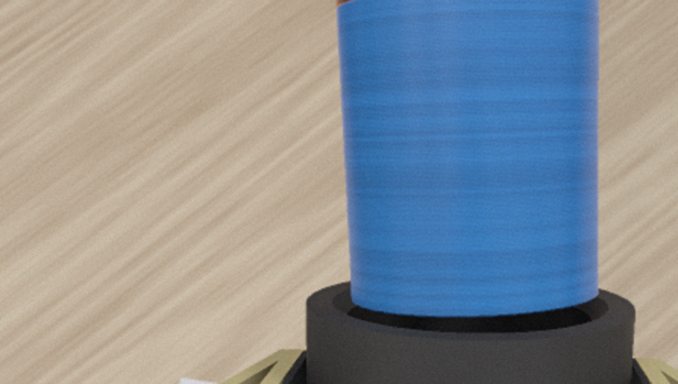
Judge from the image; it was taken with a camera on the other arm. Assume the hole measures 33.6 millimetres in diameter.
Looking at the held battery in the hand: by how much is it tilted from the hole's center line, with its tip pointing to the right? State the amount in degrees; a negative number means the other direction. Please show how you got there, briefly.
Tip at (474, 296)
30 mm back along its center line: (468, 64)
If it were straight, that would be at (480, 64)
The difference has a component of 12.2 px to the left
At about 7.85 px/mm, that's 12.2 / 7.85 = 1.6 mm
Its rear end leans asin(1.6 / 30) = 3° that way, so its tip points to the right
=> +3
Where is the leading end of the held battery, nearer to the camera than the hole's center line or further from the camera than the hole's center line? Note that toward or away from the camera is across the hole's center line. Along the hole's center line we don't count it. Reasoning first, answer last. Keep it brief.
Tip at (474, 296), hole at (469, 301)
Gap along the axis ≈ 1.1 mm
Pushed straight in, it lands at (474, 304)
Its miss has a component of 3.1 px nearer to the camera
Scale that way ≈ 1.5 px/mm
Offset = 3.1 / 1.5 = 2.1 mm
=> Nearer
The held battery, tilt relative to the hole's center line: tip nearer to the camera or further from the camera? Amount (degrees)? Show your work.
If it were straight, the held battery would be seen about 79° from end-on
It's seen about 81° from end-on
Its rear end leans 81 - 79 = 2° further from the camera, so its tip points nearer to the camera
=> Nearer, 2°
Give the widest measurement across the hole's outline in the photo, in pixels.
247 px
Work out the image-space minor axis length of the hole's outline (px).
50 px
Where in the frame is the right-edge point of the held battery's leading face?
(597, 293)
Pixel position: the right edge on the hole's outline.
(592, 304)
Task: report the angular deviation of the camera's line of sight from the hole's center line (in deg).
78°
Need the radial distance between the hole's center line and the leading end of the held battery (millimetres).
2.2 mm
